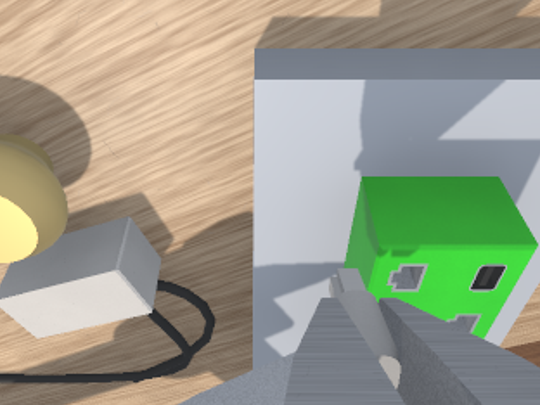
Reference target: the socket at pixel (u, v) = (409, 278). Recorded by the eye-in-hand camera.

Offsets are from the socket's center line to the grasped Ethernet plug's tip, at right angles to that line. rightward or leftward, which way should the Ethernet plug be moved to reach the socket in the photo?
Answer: rightward

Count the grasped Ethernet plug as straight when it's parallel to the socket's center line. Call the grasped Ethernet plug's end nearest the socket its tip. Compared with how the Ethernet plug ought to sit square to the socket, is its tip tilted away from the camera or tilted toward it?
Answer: Away from the camera

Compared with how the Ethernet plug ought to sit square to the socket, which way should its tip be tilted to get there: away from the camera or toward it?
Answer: Toward it

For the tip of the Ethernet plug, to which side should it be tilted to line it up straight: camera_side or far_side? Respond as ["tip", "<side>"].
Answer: ["tip", "camera_side"]

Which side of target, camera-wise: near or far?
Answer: Near.

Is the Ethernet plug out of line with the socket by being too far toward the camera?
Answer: Yes

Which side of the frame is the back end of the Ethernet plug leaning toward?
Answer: Right
